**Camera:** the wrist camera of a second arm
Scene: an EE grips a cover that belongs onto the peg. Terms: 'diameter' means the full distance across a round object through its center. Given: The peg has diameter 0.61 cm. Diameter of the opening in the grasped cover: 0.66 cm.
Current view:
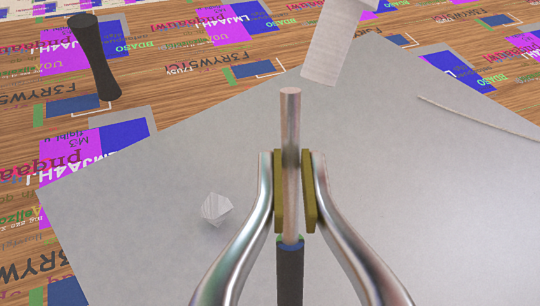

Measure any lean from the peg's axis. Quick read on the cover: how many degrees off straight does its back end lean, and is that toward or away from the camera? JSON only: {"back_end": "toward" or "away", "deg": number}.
{"back_end": "away", "deg": 10}

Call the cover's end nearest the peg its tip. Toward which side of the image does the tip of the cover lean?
Left

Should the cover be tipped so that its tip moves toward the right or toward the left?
Its tip should move toward the right.

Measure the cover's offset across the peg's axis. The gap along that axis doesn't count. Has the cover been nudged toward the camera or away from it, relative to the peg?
Away from it

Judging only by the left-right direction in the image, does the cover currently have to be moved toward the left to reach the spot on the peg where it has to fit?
Yes

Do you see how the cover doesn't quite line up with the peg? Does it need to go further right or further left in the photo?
It needs to go further left.

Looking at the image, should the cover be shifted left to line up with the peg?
Yes
